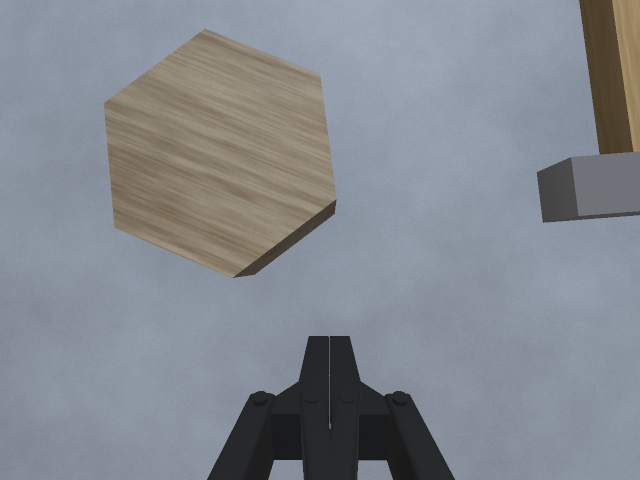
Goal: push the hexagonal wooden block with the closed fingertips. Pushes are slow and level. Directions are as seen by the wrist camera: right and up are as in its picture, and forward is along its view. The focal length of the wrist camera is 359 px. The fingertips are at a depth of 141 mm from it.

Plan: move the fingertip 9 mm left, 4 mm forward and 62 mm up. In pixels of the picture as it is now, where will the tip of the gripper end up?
(305, 197)

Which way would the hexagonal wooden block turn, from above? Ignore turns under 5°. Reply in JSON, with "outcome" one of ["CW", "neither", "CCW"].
{"outcome": "CCW"}
